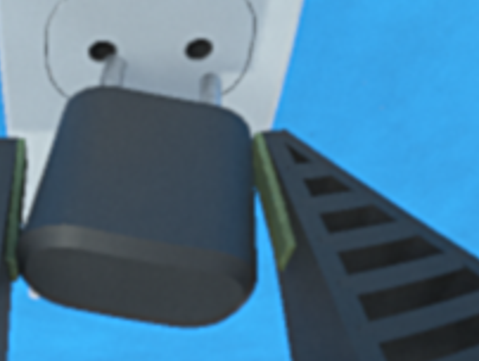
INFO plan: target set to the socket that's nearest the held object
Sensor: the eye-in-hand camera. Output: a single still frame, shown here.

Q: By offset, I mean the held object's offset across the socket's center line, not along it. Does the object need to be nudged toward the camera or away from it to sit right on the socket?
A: Toward it

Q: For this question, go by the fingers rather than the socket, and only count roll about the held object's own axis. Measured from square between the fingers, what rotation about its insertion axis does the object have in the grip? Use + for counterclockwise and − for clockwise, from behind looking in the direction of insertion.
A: -8°

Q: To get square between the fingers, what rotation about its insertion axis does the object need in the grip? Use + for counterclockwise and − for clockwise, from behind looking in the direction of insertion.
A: 8°

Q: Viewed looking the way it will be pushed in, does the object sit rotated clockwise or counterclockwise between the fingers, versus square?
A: clockwise

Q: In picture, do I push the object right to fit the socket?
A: No

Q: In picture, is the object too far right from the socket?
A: Yes

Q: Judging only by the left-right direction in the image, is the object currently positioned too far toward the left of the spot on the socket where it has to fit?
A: No

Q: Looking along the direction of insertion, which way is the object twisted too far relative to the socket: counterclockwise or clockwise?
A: clockwise

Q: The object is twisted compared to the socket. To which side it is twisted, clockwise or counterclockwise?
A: Clockwise

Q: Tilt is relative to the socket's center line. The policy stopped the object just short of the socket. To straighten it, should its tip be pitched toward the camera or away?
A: Its tip should be pitched toward the camera.

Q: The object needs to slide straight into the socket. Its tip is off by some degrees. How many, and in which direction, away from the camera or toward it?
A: 6 degrees, away from the camera.

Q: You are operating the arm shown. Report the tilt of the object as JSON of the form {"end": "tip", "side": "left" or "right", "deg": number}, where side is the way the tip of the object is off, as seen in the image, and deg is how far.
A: {"end": "tip", "side": "right", "deg": 10}

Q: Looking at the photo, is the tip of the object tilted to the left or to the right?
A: To the right.

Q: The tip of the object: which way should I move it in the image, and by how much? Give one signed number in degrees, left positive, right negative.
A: 10°
